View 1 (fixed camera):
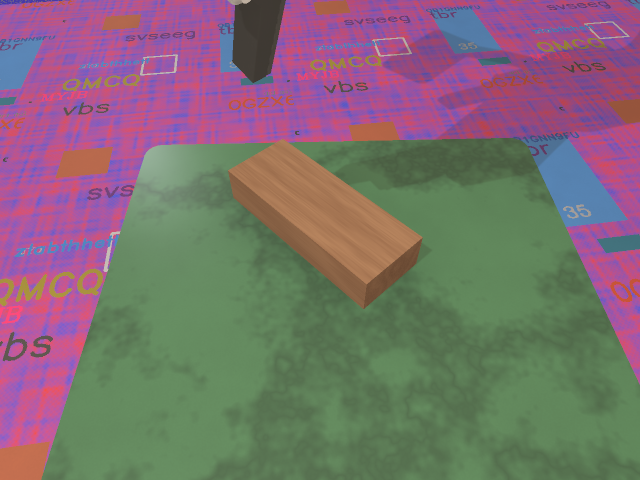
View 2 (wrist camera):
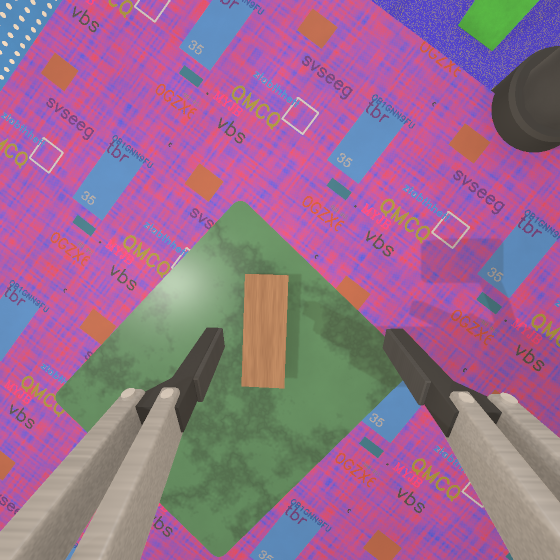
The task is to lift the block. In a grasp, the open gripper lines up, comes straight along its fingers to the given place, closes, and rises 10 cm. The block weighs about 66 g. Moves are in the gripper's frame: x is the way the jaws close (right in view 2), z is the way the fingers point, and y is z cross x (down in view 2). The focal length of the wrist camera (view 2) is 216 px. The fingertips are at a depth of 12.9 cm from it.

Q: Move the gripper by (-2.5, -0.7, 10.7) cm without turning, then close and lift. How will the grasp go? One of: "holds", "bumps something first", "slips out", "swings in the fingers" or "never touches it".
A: holds

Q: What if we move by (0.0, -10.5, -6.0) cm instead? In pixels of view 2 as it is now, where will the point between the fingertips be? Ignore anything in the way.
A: (348, 17)

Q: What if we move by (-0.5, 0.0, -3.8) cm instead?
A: (297, 391)

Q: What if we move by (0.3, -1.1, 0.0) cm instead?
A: (309, 322)

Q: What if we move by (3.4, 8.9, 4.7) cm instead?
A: (333, 386)
